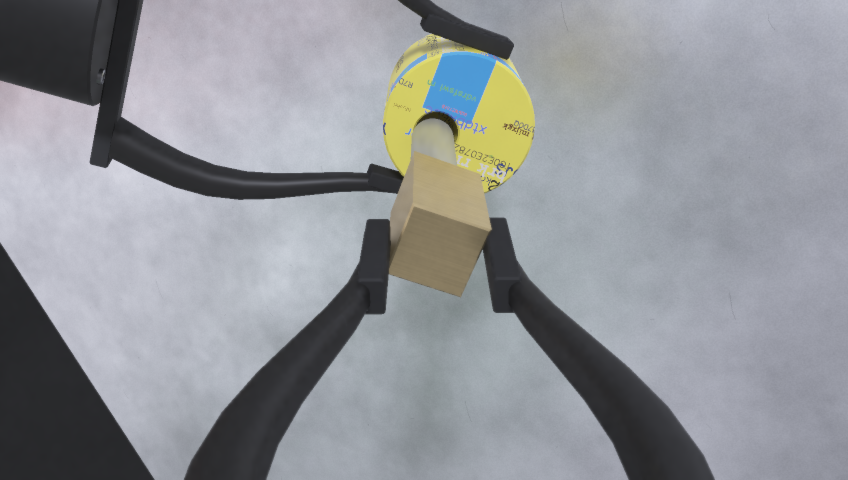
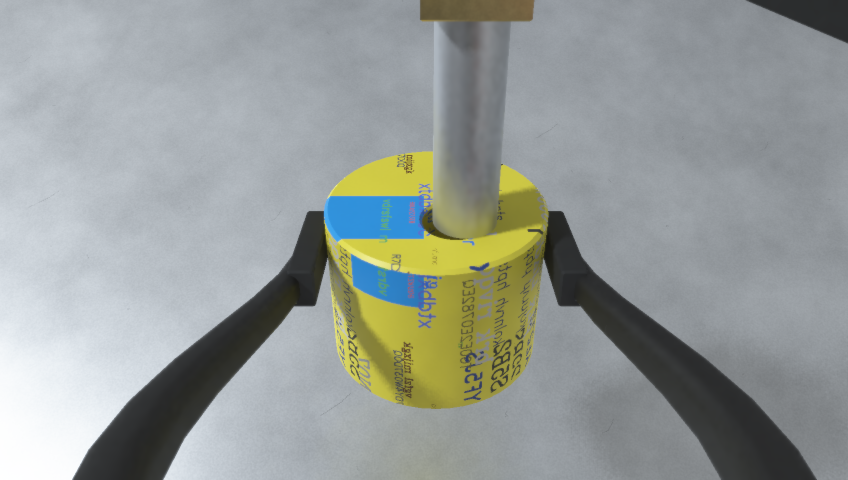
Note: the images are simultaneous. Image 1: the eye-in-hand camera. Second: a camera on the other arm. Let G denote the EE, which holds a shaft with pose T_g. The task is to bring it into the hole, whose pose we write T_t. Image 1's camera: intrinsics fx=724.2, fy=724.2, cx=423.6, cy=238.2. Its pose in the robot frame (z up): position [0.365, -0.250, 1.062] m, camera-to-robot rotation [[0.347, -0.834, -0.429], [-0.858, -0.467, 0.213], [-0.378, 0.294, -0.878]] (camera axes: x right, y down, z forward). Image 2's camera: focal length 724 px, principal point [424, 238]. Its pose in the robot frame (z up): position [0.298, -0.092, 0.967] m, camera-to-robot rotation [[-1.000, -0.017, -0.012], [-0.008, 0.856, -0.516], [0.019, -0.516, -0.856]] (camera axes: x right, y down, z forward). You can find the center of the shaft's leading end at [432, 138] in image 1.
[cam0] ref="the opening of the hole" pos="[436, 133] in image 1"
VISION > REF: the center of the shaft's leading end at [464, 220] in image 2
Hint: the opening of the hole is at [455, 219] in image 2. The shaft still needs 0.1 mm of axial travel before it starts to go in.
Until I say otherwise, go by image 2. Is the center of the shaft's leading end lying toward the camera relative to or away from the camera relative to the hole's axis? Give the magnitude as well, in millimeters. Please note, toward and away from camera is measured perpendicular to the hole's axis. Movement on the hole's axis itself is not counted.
Toward, 0.5 mm
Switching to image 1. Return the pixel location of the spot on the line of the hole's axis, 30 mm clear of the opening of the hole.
[438, 163]
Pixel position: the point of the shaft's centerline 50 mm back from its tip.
[434, 193]
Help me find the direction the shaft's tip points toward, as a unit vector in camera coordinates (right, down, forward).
[0.00, -0.44, 0.90]
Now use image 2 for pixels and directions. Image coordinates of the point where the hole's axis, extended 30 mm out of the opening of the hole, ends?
[458, 99]
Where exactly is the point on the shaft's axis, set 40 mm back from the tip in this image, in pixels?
[471, 53]
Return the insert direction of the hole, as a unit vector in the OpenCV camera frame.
[0.00, 0.82, 0.58]
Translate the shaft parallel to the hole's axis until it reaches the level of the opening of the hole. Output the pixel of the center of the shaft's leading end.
[464, 220]
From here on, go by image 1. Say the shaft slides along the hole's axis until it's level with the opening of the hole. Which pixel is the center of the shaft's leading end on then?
[432, 138]
